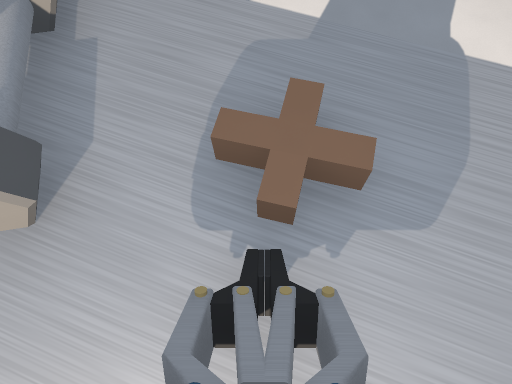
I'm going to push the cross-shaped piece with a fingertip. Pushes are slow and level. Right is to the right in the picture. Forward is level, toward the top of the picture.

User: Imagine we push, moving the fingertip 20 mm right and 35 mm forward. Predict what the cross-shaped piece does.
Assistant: It slides, and turns counterclockwise by about 15° (seen from above).
